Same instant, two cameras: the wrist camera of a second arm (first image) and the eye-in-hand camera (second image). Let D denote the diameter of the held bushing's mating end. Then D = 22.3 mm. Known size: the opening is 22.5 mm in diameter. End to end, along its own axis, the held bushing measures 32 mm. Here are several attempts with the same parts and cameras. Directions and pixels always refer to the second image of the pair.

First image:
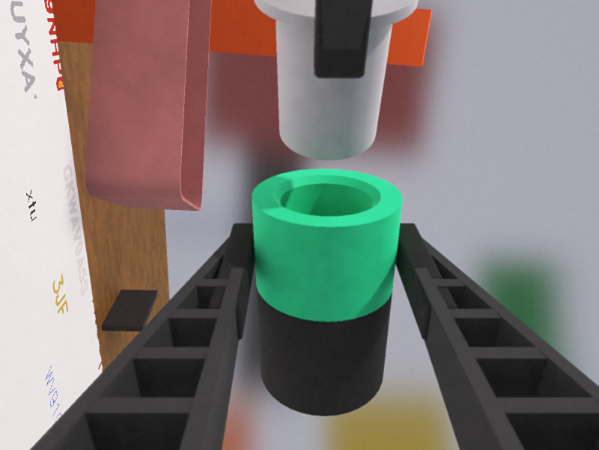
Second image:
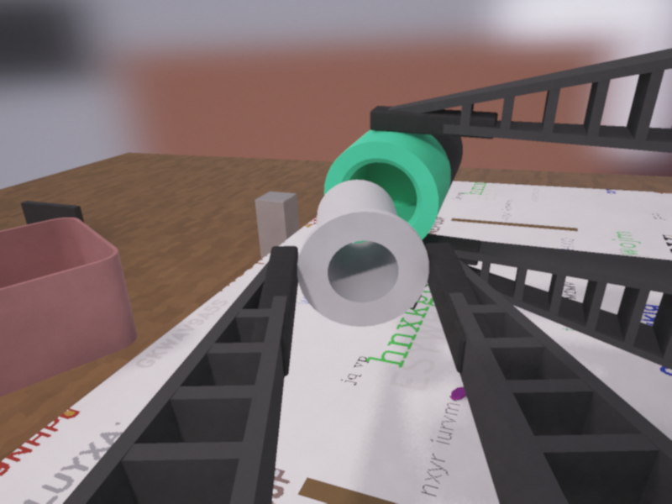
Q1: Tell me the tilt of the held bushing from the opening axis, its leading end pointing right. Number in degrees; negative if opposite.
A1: -20
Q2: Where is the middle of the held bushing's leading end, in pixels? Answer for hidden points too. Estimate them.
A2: (356,217)
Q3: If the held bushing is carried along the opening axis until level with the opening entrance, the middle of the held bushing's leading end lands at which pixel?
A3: (371,198)

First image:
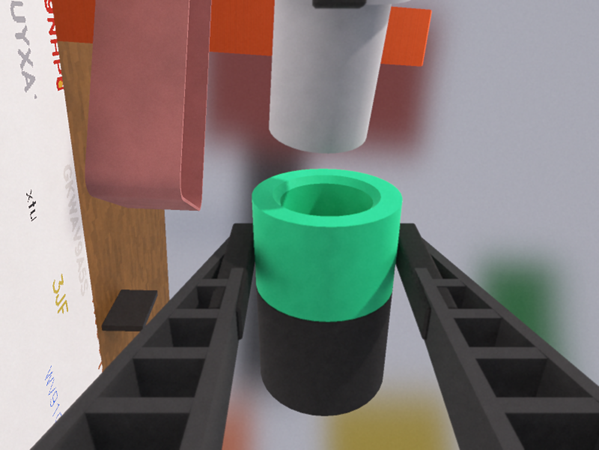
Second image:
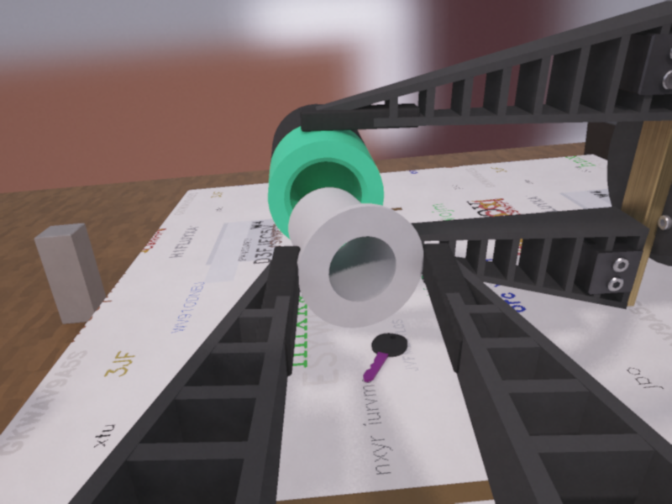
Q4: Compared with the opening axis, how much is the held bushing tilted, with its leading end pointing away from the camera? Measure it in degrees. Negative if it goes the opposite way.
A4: 3
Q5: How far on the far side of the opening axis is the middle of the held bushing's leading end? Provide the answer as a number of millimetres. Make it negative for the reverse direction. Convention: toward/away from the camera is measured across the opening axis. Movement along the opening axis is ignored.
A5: 2
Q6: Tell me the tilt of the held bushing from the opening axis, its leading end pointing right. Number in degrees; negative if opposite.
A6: -12
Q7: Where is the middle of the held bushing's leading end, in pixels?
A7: (327,226)
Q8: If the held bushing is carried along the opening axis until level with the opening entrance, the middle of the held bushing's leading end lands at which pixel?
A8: (323,205)
